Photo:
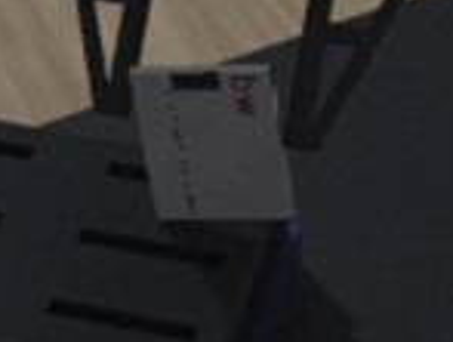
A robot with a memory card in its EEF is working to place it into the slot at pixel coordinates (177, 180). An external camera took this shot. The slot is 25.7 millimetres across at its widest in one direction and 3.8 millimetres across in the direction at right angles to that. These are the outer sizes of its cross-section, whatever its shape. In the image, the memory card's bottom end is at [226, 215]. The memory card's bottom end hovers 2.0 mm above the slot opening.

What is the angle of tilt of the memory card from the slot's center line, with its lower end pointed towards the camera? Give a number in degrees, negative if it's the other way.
2
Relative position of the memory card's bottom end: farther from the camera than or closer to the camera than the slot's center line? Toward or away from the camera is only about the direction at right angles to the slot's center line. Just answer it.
closer
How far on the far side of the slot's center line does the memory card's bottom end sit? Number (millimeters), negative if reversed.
-11
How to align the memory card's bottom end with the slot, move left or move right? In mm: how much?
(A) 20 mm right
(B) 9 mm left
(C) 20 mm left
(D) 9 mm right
B
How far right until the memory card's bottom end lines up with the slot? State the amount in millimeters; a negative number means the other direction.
-9
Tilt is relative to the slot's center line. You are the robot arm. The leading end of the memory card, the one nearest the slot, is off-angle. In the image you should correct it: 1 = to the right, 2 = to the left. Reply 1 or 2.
2
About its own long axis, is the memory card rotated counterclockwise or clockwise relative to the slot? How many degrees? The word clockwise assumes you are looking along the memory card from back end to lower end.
4° counterclockwise
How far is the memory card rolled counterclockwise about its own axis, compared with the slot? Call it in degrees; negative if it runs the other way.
4
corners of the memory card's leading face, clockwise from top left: [160, 211], [295, 212], [293, 220], [157, 219]
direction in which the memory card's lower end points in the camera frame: [0.15, 0.85, 0.51]
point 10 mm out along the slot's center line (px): [177, 137]
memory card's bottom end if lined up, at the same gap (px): [177, 171]
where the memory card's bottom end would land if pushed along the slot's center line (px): [226, 224]
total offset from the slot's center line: 14 mm
